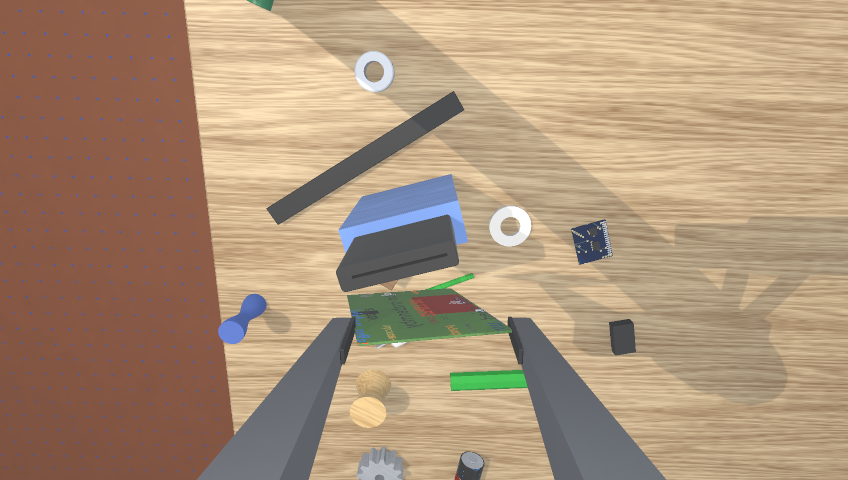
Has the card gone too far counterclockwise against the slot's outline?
No

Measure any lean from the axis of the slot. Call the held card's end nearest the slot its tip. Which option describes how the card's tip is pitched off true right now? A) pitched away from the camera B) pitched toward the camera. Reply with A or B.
A

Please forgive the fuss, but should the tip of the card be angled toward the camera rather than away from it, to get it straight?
Yes

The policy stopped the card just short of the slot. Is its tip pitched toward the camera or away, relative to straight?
Its tip is pitched away from the camera.

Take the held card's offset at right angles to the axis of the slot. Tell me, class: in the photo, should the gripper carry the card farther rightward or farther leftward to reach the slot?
It should carry it farther leftward.

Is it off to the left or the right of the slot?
right

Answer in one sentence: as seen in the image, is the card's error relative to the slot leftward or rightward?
Its error is rightward.

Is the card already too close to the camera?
No

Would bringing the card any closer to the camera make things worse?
No

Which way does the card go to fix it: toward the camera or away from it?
Toward the camera, 6.4 mm.

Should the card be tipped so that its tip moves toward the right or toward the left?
Its tip should move toward the right.

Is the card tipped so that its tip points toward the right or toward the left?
Its tip points toward the left.

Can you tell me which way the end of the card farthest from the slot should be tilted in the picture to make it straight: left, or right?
Left
